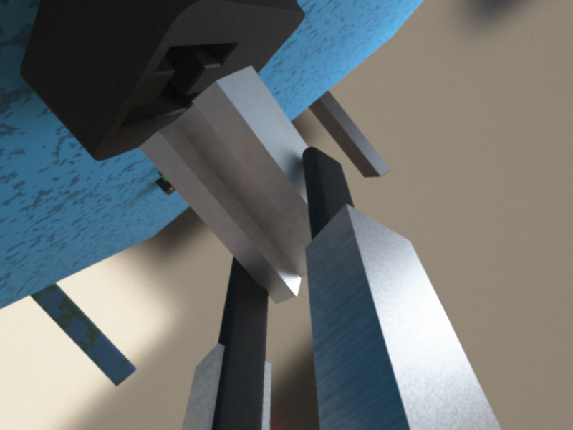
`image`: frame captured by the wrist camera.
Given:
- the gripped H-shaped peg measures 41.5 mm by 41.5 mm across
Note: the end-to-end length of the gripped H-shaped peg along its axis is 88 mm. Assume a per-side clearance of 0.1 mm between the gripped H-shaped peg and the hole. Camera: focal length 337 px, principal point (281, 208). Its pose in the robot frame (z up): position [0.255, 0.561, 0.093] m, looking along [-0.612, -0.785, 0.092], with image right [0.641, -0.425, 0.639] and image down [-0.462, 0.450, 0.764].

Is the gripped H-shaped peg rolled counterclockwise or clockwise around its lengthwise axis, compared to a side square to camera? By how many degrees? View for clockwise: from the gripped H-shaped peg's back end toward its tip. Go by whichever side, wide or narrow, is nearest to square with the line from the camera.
27 deg counterclockwise
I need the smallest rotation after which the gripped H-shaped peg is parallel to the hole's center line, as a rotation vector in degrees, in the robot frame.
[-8, 9, 0]
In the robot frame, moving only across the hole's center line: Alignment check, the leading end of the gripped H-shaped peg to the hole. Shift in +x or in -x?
-x
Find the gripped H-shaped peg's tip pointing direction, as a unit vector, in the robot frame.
[0.15, 0.14, -0.98]
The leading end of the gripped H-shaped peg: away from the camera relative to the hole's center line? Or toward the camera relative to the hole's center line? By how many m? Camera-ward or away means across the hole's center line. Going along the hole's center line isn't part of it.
0.0014 m toward
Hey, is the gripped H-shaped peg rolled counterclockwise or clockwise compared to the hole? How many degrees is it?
8 deg clockwise
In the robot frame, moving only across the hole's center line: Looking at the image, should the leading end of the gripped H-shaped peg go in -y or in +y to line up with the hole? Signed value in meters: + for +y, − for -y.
-0.0006
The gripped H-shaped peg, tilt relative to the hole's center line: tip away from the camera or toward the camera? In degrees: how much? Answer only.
12 deg toward
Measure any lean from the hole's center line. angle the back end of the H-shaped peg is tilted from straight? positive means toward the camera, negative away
-12°
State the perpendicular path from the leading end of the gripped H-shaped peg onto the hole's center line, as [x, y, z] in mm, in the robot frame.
[-1.6, -0.6, 0.0]
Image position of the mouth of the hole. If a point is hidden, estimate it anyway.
(180, 85)
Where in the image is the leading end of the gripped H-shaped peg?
(198, 103)
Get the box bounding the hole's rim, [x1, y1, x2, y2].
[124, 44, 231, 126]
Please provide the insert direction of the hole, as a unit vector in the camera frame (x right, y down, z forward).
[-0.64, -0.76, -0.09]
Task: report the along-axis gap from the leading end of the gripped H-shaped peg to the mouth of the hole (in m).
0.0105
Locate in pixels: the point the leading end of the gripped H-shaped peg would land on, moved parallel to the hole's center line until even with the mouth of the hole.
(181, 82)
